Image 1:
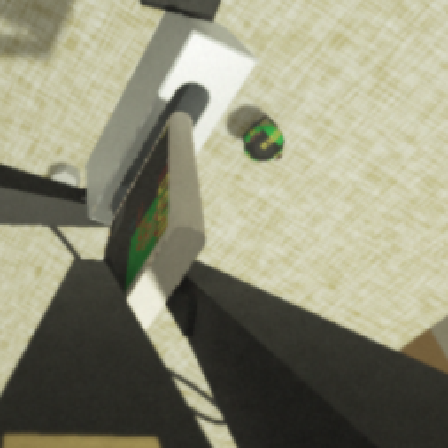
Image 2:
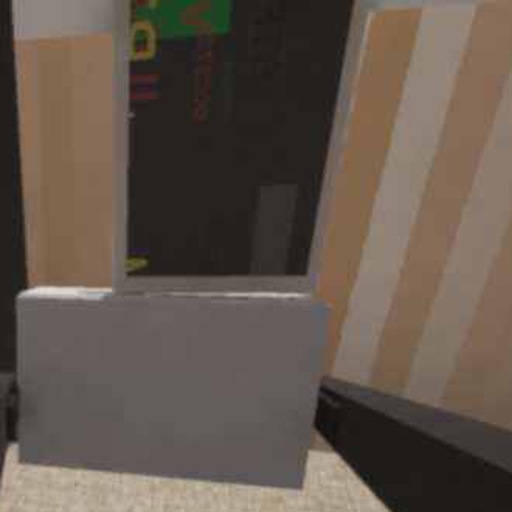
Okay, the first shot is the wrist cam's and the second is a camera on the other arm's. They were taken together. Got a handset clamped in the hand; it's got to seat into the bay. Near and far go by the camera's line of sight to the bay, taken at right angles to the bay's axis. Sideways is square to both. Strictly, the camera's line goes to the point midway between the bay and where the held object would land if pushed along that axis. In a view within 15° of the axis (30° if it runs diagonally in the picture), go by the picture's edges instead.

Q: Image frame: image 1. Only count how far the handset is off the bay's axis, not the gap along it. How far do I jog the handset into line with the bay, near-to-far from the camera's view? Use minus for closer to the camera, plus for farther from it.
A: -6.8 mm

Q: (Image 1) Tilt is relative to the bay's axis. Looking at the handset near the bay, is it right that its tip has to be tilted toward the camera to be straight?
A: Yes

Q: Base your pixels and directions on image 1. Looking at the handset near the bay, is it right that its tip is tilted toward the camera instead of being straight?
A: No

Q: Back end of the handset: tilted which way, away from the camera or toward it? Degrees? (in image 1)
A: Toward the camera, 8°

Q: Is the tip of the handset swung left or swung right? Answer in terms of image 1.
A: It's swung right.

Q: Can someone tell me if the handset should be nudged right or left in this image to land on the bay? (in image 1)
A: It should be nudged right.

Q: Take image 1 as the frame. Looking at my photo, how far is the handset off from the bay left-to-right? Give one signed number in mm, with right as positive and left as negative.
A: -5.4 mm

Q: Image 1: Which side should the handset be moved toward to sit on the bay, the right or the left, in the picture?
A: right

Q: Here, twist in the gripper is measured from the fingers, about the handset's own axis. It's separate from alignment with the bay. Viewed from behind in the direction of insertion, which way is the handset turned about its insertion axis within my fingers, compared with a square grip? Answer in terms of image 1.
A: Clockwise
